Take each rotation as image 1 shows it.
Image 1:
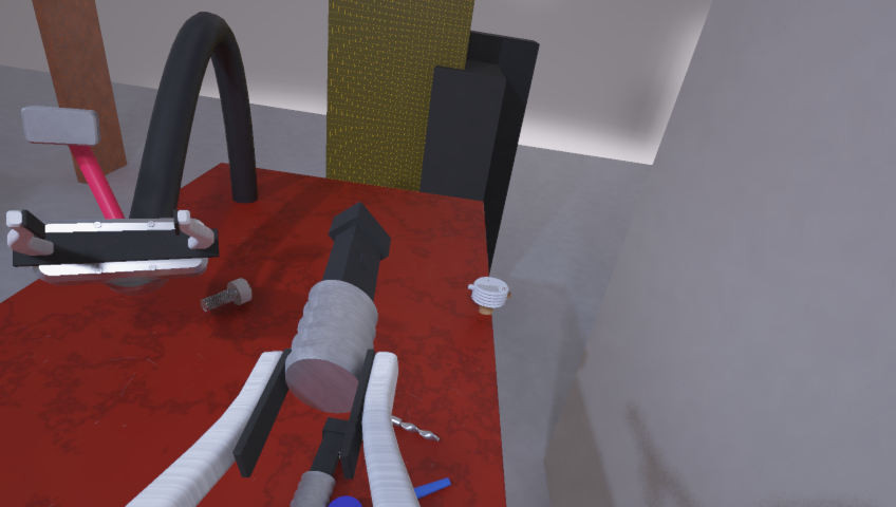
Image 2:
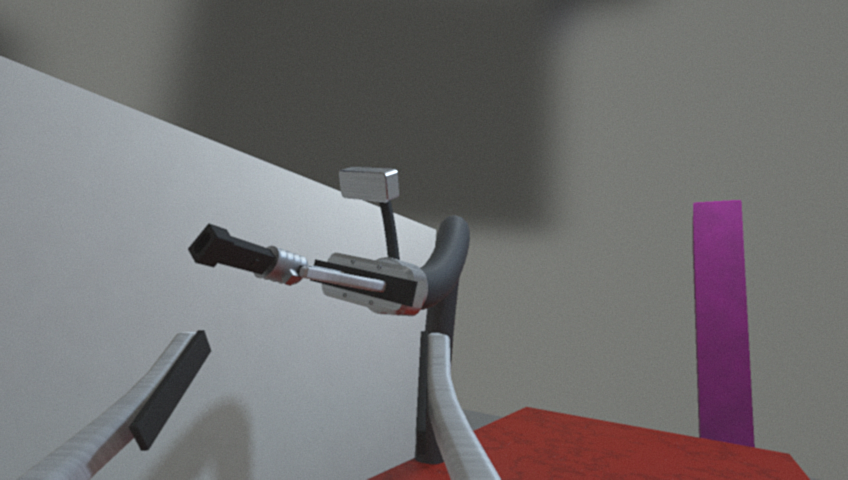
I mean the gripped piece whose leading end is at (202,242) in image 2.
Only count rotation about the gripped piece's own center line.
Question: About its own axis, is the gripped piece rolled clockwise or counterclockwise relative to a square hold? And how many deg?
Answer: 31° counterclockwise

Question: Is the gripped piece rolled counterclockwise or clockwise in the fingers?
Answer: Counterclockwise
